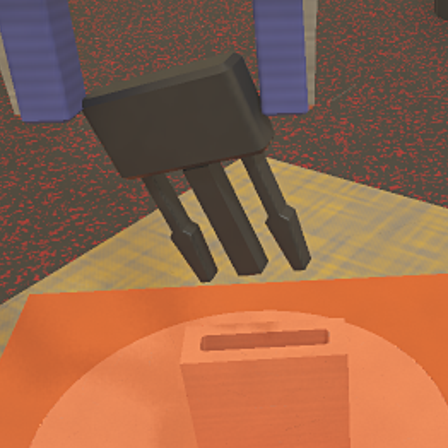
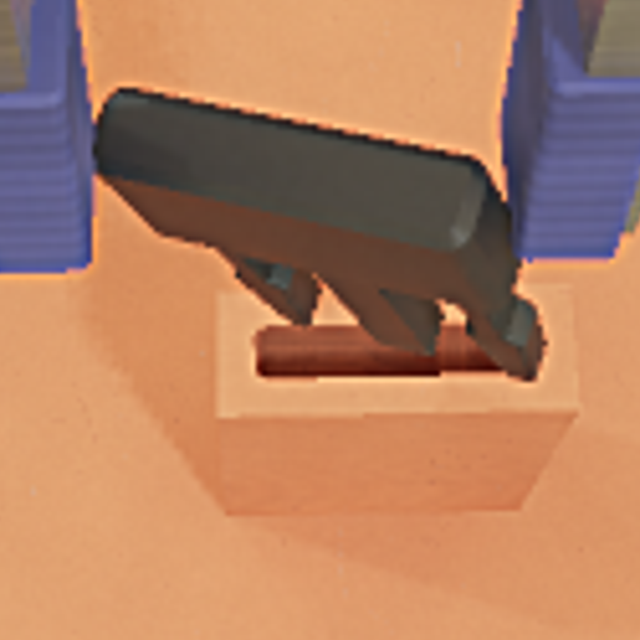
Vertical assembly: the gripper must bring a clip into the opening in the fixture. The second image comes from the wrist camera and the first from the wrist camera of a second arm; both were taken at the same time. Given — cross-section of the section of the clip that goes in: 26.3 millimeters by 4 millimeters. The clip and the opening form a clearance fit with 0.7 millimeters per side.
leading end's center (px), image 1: [254, 270]
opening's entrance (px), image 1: [265, 339]
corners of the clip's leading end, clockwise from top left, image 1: [208, 271], [312, 257], [305, 270], [200, 283]
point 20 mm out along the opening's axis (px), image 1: [256, 261]
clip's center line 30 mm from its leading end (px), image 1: [182, 128]
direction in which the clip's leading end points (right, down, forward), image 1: [0.31, 0.74, 0.60]
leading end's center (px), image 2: [412, 330]
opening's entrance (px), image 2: [395, 349]
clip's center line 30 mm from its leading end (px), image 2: [312, 206]
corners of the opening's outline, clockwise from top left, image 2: [254, 326], [535, 320], [539, 373], [255, 379]
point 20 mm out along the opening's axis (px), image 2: [410, 287]
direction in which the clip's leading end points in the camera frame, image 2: [0.34, 0.36, 0.87]
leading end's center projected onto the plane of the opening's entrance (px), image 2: [397, 391]
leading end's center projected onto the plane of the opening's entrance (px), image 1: [264, 352]

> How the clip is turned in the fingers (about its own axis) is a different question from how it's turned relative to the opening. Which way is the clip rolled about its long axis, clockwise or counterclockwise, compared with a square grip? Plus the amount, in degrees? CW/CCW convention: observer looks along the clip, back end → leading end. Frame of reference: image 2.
clockwise, 21°

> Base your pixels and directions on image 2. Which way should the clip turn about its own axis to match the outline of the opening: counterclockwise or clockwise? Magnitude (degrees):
counterclockwise, 21°

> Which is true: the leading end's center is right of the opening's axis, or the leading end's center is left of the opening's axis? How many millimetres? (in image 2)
right, 1.1 mm

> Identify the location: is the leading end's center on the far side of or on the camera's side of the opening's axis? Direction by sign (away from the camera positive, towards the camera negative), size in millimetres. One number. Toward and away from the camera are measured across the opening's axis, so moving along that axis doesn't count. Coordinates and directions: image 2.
-4.0

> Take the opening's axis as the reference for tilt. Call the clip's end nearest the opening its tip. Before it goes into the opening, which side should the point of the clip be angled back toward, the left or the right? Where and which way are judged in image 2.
It should be angled back toward the left.

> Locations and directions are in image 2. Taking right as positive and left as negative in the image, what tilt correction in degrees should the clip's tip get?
-18°
